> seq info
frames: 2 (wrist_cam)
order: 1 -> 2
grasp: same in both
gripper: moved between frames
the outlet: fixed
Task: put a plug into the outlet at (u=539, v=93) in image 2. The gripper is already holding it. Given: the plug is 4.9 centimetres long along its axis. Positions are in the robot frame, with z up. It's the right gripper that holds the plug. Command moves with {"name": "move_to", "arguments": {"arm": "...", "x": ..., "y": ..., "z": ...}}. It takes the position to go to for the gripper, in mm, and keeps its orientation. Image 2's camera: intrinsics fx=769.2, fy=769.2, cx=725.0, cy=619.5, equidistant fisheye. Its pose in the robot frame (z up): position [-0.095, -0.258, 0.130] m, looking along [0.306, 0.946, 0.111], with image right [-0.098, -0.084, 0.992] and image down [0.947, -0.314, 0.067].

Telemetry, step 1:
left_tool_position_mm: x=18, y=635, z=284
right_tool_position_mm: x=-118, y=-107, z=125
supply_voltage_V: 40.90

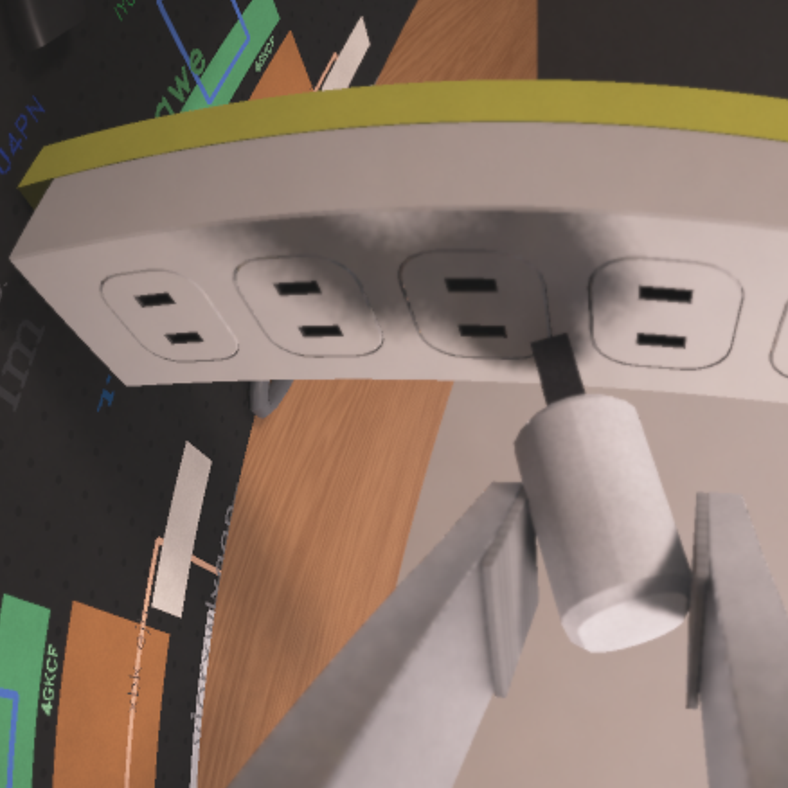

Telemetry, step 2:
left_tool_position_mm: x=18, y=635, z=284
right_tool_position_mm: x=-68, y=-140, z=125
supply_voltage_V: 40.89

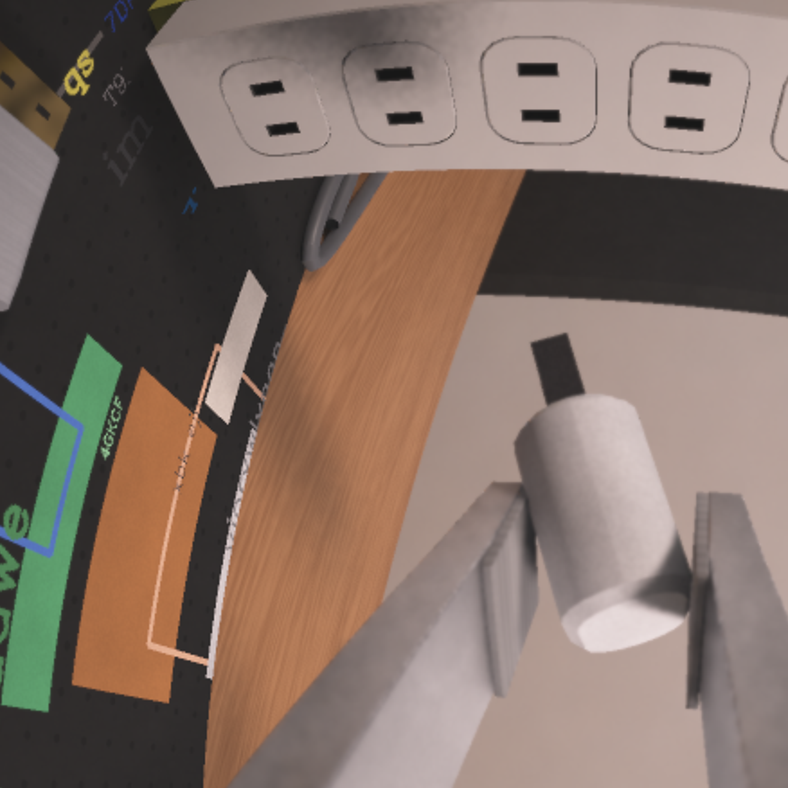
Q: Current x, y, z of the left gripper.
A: x=18, y=635, z=284
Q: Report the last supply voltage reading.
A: 40.89 V
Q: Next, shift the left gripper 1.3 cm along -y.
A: {"name": "move_to", "arguments": {"arm": "left", "x": 18, "y": 622, "z": 284}}
